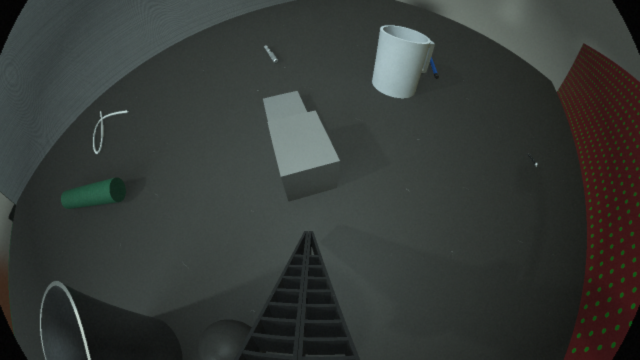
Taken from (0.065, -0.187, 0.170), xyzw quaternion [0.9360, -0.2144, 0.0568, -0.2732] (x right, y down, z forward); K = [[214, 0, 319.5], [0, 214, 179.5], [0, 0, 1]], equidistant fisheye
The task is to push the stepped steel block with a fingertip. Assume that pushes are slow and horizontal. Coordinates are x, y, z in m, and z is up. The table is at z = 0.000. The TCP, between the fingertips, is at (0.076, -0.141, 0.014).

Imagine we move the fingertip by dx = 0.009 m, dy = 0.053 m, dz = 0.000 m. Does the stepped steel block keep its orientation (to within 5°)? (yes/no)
yes
